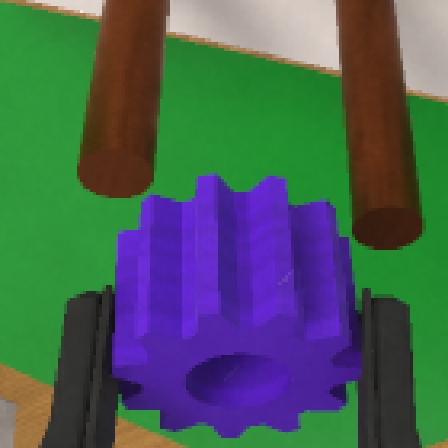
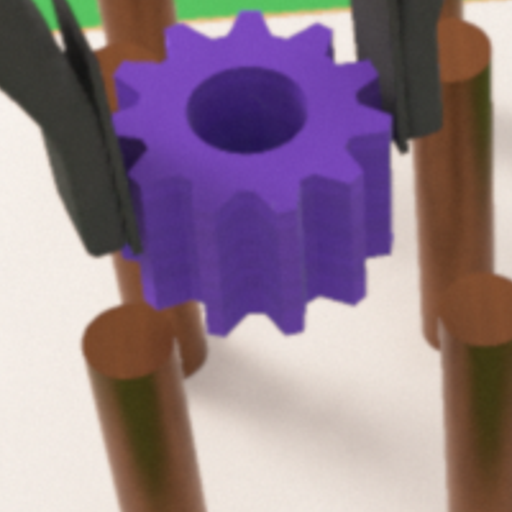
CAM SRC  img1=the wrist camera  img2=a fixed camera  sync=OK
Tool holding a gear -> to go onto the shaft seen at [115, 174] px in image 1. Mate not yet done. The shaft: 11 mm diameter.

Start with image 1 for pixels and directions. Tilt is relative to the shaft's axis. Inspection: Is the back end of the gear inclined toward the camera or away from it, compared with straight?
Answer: The back end is inclined 2° toward the camera.
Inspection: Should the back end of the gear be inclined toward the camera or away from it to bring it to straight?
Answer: The back end should be inclined 2° away from the camera.
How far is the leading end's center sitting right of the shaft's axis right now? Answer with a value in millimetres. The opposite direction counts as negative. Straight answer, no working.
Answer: 17
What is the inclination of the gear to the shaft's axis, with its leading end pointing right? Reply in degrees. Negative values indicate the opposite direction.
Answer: -2
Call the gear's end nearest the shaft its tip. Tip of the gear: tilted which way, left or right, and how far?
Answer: 2° to the left
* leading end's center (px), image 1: [233, 249]
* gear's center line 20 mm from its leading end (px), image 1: [238, 380]
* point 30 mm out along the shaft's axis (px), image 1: [95, 362]
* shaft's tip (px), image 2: [128, 340]
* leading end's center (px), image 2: [258, 235]
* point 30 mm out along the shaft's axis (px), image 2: [92, 172]
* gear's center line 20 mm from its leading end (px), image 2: [247, 111]
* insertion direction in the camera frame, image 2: [-0.03, 0.56, 0.83]
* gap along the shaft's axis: 12 mm
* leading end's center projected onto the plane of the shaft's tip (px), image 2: [266, 300]
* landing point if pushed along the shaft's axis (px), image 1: [234, 179]
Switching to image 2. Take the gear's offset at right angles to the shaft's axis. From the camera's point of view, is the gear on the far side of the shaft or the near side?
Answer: The far side
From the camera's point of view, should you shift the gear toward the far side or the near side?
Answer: The near side
